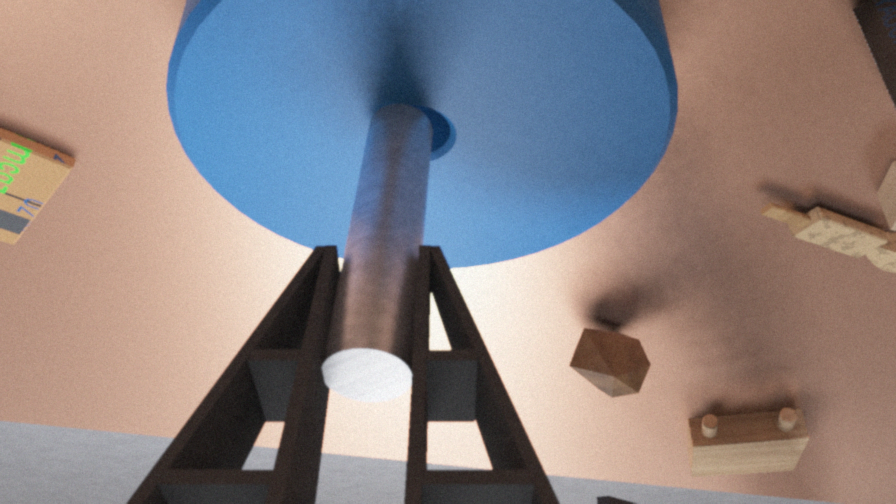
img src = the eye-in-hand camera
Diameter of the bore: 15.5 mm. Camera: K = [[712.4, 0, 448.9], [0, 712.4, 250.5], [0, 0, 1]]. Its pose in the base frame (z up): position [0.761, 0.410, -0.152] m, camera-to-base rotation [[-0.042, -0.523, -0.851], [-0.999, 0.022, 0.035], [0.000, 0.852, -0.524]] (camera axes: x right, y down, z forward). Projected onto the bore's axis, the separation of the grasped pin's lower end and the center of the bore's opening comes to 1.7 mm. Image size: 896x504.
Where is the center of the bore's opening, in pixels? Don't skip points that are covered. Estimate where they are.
(412, 135)

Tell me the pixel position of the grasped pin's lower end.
(400, 131)

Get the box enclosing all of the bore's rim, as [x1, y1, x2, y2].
[374, 109, 450, 159]

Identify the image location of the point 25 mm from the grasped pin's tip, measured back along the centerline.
(389, 215)

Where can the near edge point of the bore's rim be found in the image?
(413, 109)

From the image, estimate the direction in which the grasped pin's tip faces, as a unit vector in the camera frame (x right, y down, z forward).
[0.03, -0.70, 0.71]

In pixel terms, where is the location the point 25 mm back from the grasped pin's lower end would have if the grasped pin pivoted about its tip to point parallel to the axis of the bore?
(395, 237)

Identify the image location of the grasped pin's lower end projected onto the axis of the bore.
(412, 141)

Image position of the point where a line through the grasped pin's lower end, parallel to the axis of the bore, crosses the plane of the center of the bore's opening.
(401, 124)

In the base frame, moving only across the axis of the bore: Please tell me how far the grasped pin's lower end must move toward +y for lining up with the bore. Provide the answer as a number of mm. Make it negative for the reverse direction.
-2.0

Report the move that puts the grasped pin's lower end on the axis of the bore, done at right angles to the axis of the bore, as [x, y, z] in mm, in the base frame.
[-3.4, -2.0, 0.0]

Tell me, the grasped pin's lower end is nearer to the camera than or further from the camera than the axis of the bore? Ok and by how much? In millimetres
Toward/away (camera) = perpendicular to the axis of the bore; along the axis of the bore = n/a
3.1 mm nearer

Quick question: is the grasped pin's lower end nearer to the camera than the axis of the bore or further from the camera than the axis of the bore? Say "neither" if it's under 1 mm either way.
nearer

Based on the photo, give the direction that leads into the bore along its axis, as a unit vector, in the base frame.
[0.00, 0.00, -1.00]

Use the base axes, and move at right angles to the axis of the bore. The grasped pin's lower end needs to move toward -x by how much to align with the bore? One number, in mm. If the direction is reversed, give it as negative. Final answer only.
3.4

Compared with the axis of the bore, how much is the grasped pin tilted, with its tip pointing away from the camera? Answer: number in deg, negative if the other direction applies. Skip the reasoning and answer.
14

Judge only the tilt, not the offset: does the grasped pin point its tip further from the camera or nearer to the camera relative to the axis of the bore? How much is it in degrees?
14° further

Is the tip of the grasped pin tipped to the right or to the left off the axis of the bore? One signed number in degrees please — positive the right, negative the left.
3
